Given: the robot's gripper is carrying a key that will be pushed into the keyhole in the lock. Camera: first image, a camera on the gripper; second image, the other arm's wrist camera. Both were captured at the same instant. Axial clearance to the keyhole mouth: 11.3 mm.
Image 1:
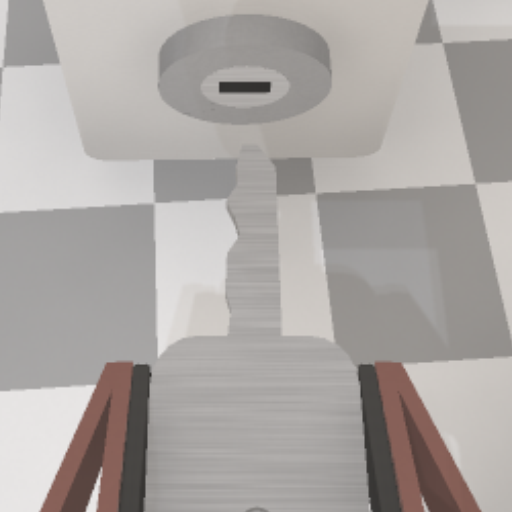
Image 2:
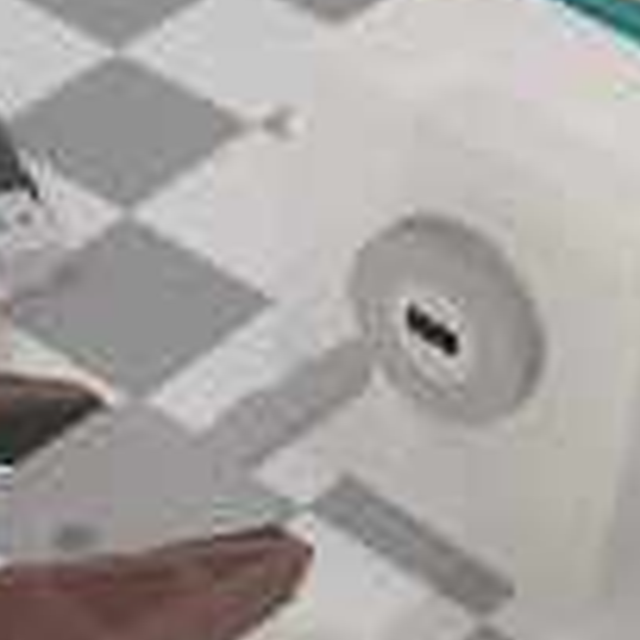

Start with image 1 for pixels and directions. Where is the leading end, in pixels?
[249, 149]
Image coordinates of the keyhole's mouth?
[245, 87]
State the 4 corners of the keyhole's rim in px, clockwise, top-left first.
[219, 81], [271, 81], [270, 92], [219, 93]
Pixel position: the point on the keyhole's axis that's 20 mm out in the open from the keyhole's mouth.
[249, 229]
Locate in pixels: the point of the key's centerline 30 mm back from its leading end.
[254, 406]
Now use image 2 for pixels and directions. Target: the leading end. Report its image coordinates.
[367, 349]
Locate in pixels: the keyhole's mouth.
[432, 331]
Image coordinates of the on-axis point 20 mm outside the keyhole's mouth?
[309, 421]
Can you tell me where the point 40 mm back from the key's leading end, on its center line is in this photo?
[88, 544]
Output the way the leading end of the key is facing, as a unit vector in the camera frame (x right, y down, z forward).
[0.68, -0.51, 0.52]
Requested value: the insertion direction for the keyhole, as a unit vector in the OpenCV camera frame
[0.67, -0.51, 0.53]
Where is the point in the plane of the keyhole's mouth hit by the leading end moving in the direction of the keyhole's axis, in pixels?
[436, 299]
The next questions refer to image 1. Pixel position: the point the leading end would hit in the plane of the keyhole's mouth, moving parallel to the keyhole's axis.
[246, 71]
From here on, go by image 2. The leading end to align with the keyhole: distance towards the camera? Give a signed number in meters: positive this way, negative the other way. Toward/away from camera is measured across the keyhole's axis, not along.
-0.0040
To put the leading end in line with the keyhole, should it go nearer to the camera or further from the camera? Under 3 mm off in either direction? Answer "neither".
Further
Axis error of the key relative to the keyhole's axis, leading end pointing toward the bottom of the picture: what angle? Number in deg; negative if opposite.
1
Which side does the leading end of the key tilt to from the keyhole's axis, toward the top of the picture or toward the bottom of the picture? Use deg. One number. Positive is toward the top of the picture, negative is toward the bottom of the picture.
-1
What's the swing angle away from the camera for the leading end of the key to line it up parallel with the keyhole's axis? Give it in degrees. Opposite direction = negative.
1
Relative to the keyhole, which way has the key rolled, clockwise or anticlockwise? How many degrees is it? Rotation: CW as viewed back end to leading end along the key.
0 deg
